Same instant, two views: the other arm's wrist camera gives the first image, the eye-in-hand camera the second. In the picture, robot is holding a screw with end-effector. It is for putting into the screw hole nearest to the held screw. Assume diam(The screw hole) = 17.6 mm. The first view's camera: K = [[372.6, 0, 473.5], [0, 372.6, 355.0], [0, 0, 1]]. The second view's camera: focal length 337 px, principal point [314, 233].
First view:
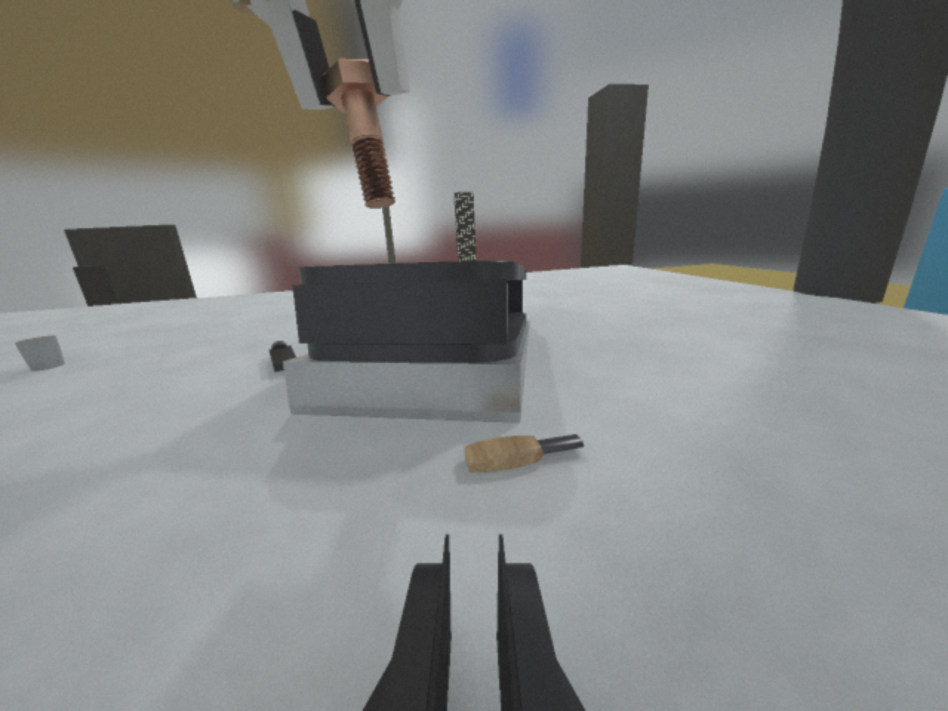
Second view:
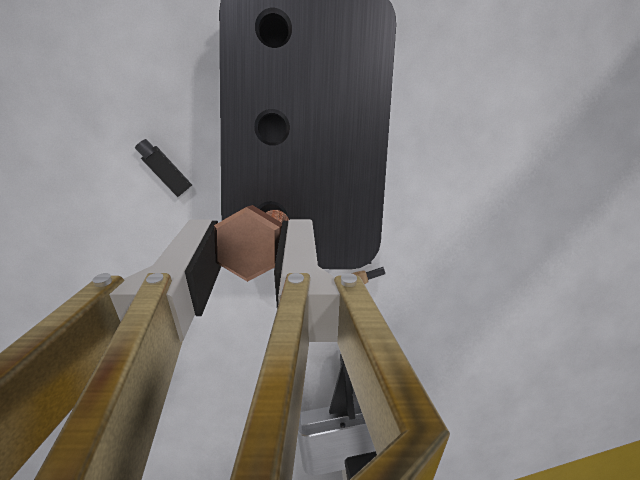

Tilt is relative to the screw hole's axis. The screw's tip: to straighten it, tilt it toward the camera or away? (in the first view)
Away, by 4°.
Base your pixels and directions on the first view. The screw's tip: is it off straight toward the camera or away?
Toward, by 4°.
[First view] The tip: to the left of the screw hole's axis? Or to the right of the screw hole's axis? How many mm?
Right, 4.0 mm
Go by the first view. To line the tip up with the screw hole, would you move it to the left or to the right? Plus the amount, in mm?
Left, 4.0 mm
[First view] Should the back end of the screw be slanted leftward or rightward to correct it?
It should be slanted rightward.
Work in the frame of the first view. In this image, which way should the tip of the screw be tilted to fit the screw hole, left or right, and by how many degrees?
Left, 8 degrees
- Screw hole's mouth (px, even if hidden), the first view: [377, 267]
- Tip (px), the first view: [380, 204]
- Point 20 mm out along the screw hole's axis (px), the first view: [374, 227]
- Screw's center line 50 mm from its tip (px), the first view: [357, 96]
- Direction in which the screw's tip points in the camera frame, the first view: [0.18, 0.97, 0.16]
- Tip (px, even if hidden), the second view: [275, 223]
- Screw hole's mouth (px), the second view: [270, 218]
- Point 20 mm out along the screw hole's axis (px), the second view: [269, 222]
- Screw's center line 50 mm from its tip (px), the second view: [252, 241]
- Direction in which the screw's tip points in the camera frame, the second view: [0.07, -0.17, 0.98]
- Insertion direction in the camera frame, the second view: [-0.09, -0.17, 0.98]
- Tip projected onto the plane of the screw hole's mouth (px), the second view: [277, 216]
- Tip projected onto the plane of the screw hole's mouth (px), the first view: [385, 267]
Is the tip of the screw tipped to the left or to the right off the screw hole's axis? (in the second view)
Right
